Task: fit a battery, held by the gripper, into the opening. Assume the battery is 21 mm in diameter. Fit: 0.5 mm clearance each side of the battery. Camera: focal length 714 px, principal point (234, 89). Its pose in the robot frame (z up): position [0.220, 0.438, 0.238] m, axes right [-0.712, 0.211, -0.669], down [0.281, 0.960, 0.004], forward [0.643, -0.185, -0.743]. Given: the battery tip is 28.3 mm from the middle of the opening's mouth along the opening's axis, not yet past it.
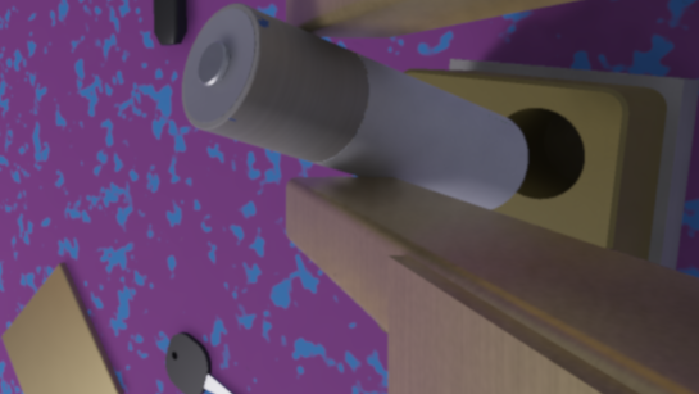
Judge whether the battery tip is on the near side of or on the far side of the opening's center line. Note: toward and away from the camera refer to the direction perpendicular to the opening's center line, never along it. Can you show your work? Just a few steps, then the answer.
Tip at (483, 162), opening at (536, 153)
Gap along the axis ≈ 28.3 mm
Pushed straight in, it lands at (531, 152)
Its miss has a component of 4.1 px to the far side
Scale that way ≈ 4.19 px/mm
Offset = 4.1 / 4.19 = 1.0 mm
So: Far side
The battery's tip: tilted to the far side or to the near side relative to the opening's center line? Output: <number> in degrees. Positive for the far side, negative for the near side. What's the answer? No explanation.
-9
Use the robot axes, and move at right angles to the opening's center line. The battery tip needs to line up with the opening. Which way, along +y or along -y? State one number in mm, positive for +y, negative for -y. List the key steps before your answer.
Move toward the bottom of the picture ≈ 0.3 mm, along [0.03, 1.00, 0.00]
Move to the far side ≈ -1.0 mm, along [1.00, -0.03, 0.00]
y: 0.3 × 1.0 + -1.0 × -0.03 = 0.3 mm
So: 0.3
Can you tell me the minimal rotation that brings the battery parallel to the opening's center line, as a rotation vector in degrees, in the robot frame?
[-19, -8, 0]
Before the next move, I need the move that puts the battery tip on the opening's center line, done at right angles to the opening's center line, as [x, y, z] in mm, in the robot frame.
[-1.0, 0.4, 0.0]
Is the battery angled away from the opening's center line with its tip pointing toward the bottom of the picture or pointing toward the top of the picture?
Down
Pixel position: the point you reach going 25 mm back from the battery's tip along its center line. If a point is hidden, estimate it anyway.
(405, 133)
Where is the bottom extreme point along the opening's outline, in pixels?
(548, 198)
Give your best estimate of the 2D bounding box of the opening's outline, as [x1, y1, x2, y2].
[491, 107, 585, 199]
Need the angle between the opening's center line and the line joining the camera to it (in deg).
20
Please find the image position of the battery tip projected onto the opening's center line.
(488, 162)
